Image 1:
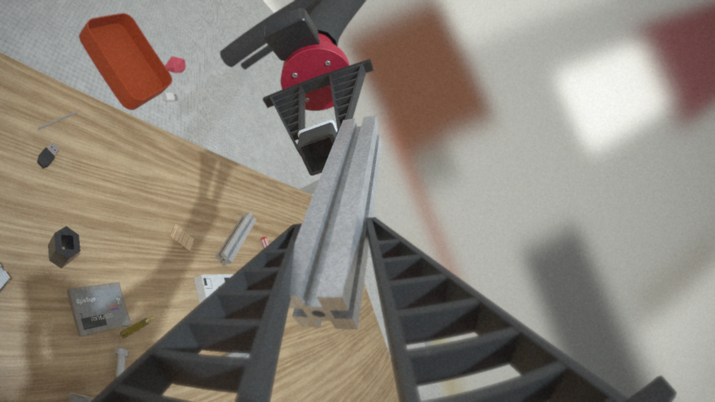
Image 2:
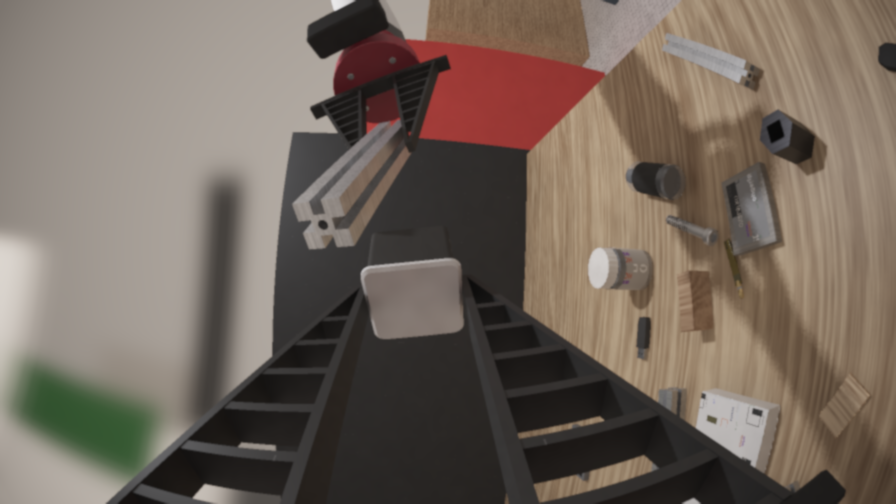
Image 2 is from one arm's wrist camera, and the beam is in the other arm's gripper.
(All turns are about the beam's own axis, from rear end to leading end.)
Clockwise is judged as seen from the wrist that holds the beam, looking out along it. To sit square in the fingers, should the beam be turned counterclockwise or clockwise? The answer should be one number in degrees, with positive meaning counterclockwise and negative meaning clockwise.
-9

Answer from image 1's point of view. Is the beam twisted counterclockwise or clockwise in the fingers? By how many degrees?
9° counterclockwise

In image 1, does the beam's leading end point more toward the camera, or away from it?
away

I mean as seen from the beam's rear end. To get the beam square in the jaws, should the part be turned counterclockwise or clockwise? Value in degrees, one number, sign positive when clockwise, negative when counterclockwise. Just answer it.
9
